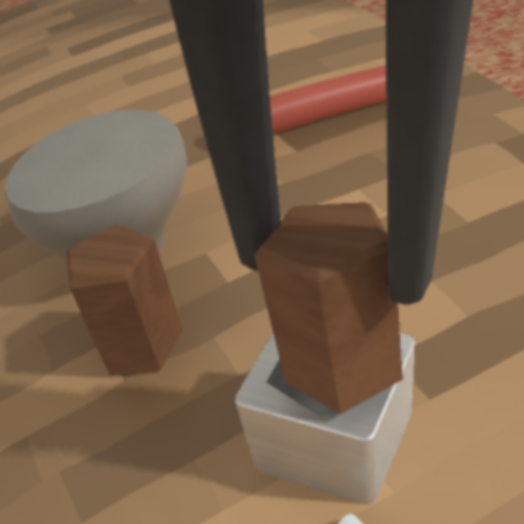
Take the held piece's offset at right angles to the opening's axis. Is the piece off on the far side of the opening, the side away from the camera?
No
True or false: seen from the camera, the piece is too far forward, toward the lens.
True
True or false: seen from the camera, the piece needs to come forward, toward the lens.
False
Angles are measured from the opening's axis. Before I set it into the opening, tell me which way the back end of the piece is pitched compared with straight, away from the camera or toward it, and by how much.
Away from the camera by 4°
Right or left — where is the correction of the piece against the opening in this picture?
Left
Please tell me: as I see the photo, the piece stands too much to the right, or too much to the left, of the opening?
Too much to the right
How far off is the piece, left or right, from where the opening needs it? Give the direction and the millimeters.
4 mm right
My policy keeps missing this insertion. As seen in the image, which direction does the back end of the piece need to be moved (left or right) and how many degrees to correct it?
Right, 3 degrees
